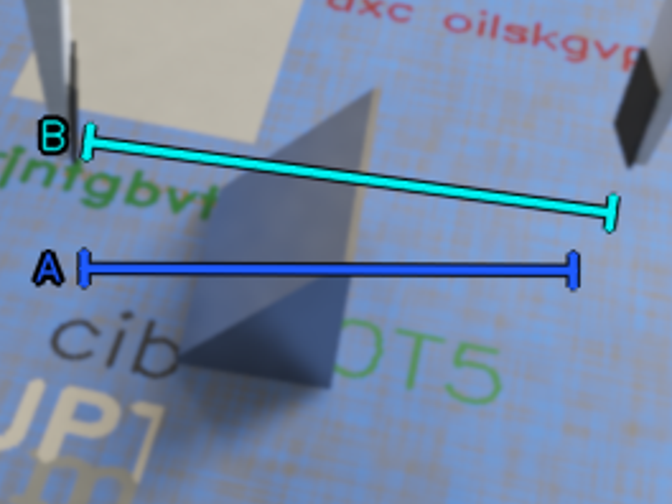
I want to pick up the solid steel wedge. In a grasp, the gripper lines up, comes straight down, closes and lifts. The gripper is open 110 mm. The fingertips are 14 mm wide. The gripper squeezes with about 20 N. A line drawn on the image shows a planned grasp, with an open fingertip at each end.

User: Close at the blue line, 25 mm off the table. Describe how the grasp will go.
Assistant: It swings in the fingers, since they grip too far from its center of mass.
